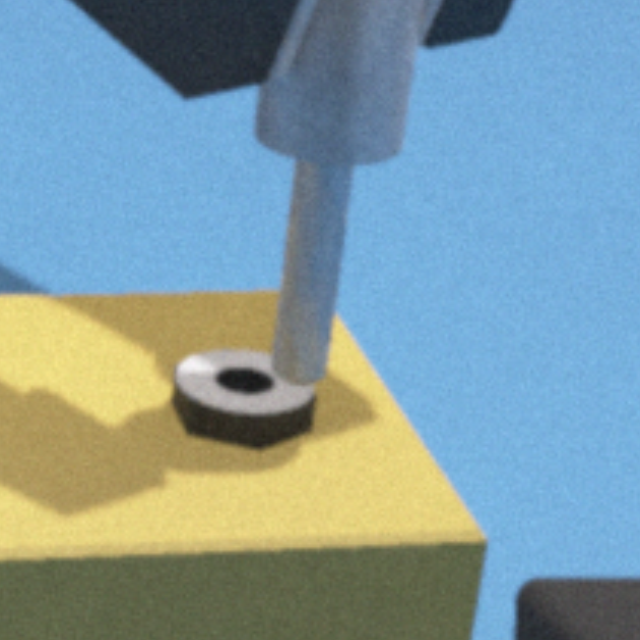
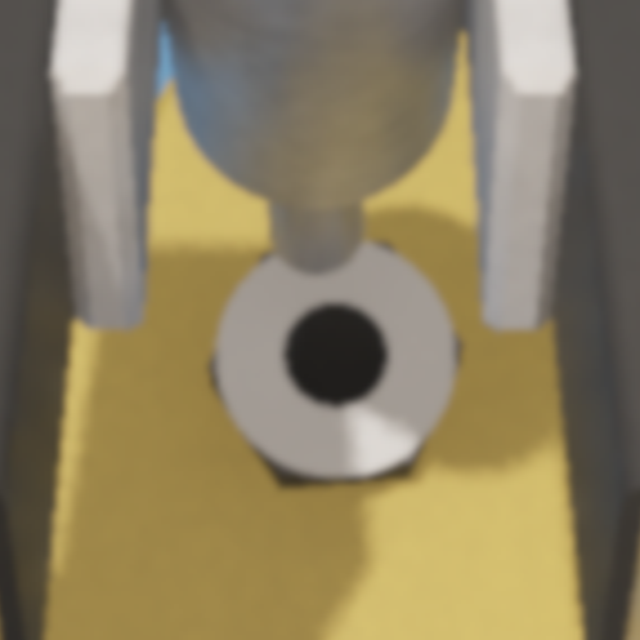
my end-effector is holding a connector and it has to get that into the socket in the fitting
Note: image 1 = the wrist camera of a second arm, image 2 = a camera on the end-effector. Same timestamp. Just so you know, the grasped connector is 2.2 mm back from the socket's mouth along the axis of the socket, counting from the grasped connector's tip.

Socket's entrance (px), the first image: (244, 381)
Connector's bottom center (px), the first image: (297, 376)
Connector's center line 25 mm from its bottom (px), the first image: (340, 39)
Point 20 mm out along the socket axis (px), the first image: (273, 121)
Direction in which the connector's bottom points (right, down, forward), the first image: [-0.04, 0.89, 0.45]
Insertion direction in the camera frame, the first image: [-0.04, 0.89, 0.45]
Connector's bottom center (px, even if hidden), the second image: (316, 232)
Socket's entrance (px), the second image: (335, 354)
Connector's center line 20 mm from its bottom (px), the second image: (314, 51)
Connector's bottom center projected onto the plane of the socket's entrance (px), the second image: (316, 249)
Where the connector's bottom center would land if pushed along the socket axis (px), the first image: (294, 404)

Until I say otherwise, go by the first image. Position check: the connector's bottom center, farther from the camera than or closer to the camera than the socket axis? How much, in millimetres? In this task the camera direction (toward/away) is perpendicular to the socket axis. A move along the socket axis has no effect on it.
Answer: Closer, 3 mm

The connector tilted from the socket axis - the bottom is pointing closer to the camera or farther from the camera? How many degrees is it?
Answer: 0°

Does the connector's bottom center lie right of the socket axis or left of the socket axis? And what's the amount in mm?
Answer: Right, 4 mm

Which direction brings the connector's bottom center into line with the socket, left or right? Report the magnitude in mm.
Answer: Left, 4 mm
